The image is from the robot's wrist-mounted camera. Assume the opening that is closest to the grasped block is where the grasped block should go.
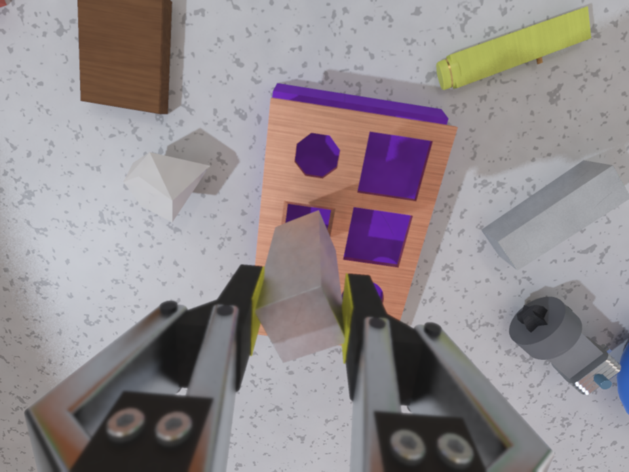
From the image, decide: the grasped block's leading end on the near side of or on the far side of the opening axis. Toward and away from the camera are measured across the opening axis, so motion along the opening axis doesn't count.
near side
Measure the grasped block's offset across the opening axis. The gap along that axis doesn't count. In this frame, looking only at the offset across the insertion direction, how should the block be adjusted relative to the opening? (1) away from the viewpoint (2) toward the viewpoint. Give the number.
1
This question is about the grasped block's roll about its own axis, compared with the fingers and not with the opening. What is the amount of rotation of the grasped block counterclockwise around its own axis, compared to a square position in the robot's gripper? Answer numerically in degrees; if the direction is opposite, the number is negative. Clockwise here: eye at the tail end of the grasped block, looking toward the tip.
27
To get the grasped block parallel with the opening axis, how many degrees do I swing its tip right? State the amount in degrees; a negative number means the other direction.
1
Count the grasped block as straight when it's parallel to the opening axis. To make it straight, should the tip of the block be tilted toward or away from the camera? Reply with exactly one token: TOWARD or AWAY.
TOWARD
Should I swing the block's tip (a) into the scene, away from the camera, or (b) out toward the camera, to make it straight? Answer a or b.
b
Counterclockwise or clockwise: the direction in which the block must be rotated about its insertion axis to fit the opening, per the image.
clockwise
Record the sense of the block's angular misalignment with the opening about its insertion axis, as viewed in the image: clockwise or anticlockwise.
anticlockwise
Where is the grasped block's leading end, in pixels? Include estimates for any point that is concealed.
[305, 238]
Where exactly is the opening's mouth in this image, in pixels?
[306, 228]
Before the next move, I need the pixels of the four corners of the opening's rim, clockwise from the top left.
[287, 204], [331, 211], [324, 250], [282, 244]
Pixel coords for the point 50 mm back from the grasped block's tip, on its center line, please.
[303, 292]
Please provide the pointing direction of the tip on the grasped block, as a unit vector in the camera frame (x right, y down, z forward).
[0.00, -0.38, 0.92]
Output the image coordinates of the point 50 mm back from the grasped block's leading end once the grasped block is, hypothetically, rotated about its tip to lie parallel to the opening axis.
[300, 295]
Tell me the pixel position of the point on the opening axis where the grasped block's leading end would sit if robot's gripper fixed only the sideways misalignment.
[304, 244]
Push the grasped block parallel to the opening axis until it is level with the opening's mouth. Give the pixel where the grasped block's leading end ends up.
[307, 222]
